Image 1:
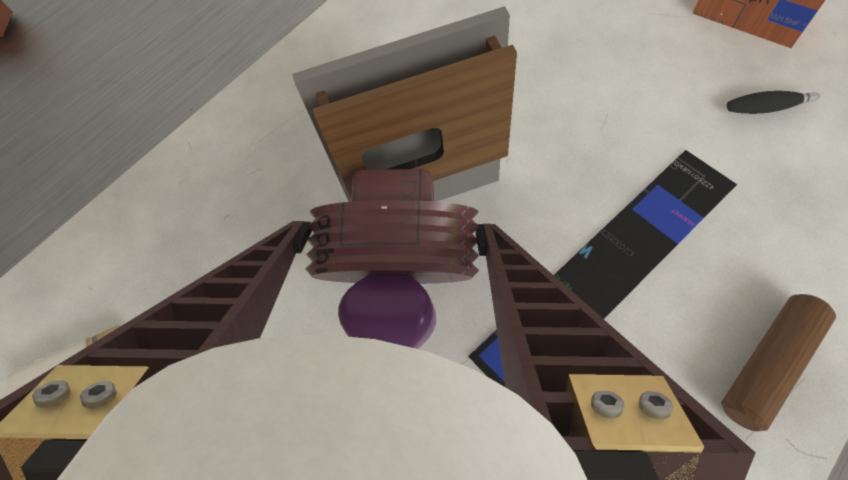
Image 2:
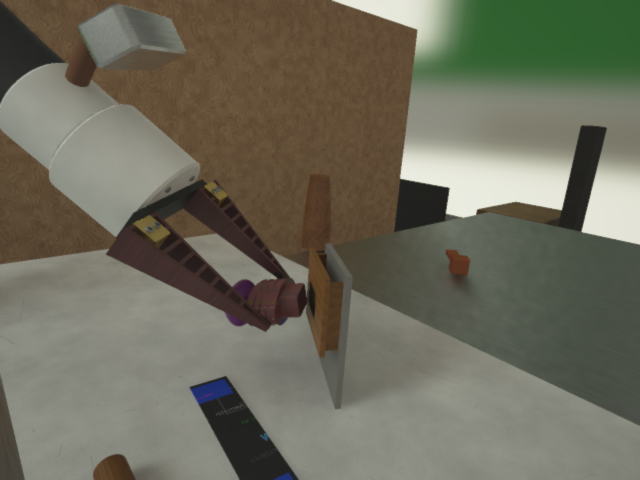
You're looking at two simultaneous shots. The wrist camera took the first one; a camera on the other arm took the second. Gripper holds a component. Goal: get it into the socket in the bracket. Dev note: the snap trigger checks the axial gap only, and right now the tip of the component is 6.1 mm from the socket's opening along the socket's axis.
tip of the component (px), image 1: (394, 178)
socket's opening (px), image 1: (404, 155)
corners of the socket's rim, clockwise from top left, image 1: (359, 151), (441, 124), (444, 157), (370, 182)
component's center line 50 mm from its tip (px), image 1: (389, 323)
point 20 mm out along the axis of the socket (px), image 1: (422, 201)
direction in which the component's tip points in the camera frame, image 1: [0.02, -0.97, 0.25]
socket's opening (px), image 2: (312, 299)
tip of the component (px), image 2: (302, 299)
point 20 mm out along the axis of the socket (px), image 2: (284, 299)
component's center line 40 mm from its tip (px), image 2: (250, 301)
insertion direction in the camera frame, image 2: [0.98, 0.01, 0.20]
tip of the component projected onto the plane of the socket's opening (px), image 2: (310, 299)
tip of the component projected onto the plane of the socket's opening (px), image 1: (389, 164)

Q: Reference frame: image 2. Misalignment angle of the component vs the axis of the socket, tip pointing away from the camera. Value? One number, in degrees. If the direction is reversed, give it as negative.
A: -23

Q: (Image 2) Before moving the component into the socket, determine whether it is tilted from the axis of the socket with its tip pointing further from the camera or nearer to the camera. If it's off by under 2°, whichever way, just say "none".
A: nearer

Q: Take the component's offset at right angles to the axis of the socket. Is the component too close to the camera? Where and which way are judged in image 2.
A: No.

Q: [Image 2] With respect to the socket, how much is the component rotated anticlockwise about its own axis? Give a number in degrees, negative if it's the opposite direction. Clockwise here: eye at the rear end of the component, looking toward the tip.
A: +1

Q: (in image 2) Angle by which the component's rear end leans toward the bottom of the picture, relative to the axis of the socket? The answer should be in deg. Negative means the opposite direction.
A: +1

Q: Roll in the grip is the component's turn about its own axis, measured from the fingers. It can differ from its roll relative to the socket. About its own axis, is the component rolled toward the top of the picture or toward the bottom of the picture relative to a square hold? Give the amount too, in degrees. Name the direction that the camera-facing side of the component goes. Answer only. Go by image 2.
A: up, 4°
